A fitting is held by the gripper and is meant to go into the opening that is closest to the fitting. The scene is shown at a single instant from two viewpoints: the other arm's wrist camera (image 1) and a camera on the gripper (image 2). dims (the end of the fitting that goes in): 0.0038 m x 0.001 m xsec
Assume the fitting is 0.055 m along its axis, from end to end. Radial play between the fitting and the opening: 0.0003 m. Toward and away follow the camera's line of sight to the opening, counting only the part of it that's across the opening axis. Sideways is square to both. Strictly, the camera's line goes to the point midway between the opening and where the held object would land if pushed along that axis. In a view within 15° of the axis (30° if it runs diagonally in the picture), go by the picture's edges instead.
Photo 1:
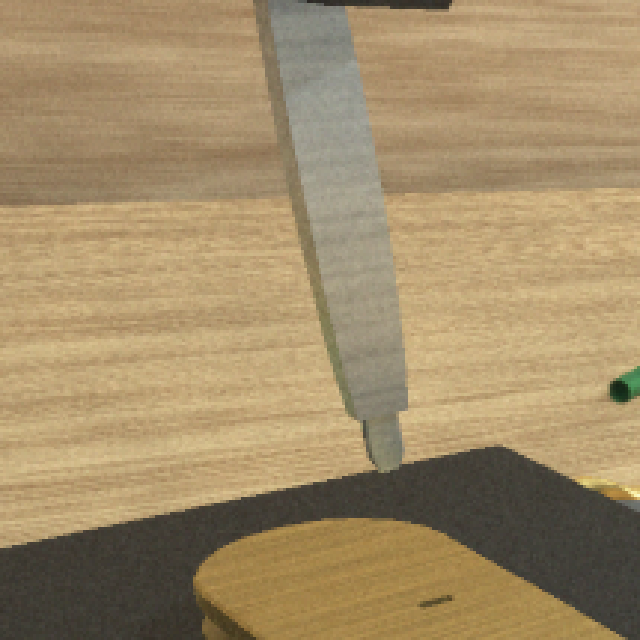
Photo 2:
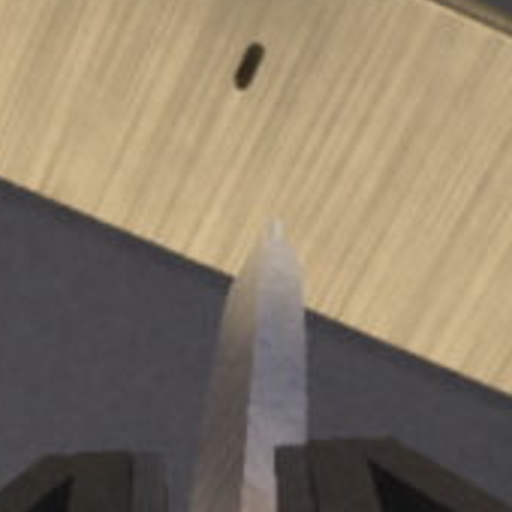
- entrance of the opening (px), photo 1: (436, 602)
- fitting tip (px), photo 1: (389, 469)
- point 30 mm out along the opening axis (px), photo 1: (408, 342)
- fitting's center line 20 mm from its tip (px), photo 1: (352, 278)
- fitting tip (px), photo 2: (265, 228)
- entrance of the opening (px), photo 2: (248, 66)
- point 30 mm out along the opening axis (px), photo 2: (244, 203)
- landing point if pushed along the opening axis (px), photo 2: (265, 143)
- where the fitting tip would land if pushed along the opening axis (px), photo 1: (407, 627)
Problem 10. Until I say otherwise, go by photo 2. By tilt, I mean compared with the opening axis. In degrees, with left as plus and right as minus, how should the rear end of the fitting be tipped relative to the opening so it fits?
-2°
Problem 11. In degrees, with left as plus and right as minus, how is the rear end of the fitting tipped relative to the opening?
+2°
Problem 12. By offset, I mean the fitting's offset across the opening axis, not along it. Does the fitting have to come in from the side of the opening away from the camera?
Yes
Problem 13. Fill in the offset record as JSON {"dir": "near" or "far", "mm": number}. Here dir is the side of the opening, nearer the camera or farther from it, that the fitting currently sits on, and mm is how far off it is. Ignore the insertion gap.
{"dir": "far", "mm": 7}
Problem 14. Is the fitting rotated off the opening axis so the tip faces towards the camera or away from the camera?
towards
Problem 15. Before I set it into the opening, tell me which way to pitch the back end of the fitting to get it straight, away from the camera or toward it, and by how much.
Toward the camera by 4°
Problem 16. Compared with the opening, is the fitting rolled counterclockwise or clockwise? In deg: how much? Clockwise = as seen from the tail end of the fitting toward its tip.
3° clockwise
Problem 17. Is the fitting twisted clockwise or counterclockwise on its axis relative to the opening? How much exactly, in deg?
3° clockwise
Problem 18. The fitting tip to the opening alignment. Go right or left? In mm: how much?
1 mm left
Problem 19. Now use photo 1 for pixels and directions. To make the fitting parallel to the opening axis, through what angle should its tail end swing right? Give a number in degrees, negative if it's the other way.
+4
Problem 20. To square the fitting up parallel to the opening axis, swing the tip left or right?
left
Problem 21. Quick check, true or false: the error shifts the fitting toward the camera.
True
